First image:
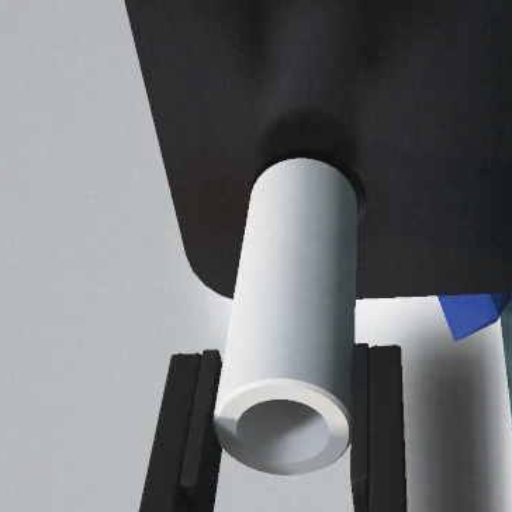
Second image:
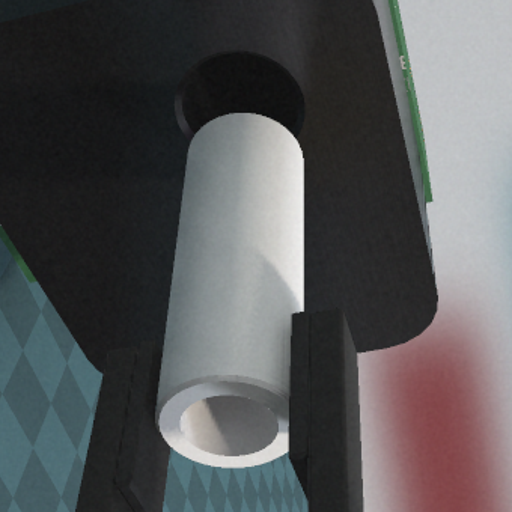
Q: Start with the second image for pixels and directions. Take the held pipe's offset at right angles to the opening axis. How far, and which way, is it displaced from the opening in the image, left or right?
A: 1.4 mm right
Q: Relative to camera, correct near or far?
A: Near
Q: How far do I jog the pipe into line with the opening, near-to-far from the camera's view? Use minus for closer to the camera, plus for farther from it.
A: -3.8 mm
